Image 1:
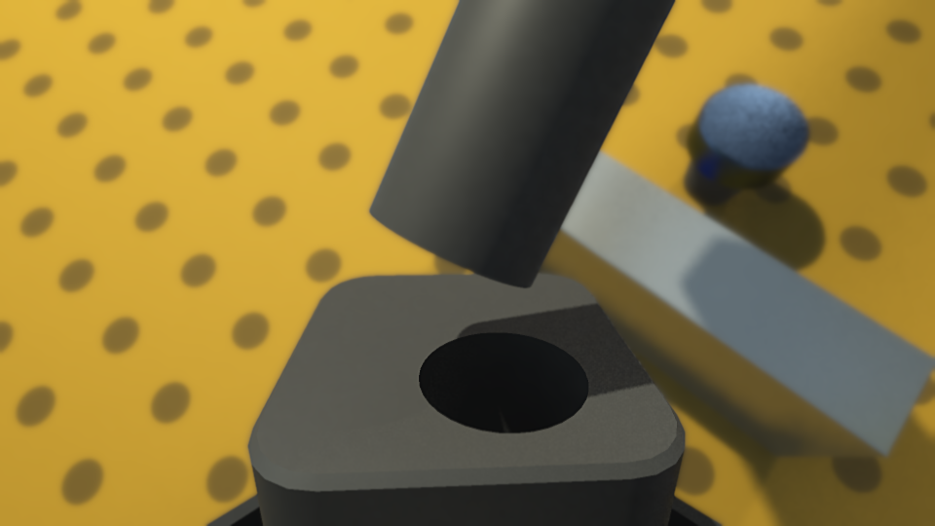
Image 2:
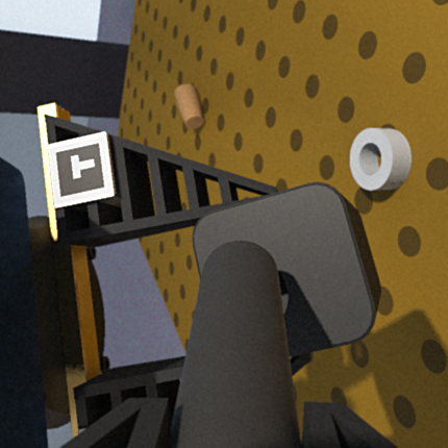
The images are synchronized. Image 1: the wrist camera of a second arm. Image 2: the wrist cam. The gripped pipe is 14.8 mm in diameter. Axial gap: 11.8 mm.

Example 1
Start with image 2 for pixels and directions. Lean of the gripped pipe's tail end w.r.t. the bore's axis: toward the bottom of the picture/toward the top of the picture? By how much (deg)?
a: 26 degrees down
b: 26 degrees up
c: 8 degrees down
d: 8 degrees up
a
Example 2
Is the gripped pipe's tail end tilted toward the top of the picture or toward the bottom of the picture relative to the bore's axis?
Down
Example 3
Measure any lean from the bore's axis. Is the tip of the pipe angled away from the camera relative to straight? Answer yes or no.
yes
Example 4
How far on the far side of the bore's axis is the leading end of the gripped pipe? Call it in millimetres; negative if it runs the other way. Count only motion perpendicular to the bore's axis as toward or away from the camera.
-1.8
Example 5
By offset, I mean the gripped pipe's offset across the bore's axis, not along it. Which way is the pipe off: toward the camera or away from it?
Toward the camera, 1.8 mm.
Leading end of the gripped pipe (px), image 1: (451, 246)
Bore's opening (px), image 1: (502, 374)
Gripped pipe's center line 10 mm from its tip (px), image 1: (503, 134)
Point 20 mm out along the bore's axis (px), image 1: (513, 149)
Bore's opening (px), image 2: (253, 295)
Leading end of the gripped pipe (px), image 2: (240, 276)
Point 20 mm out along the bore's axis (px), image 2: (224, 306)
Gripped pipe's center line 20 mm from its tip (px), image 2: (238, 332)
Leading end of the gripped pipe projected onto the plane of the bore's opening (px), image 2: (255, 272)
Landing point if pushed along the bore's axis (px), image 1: (451, 365)
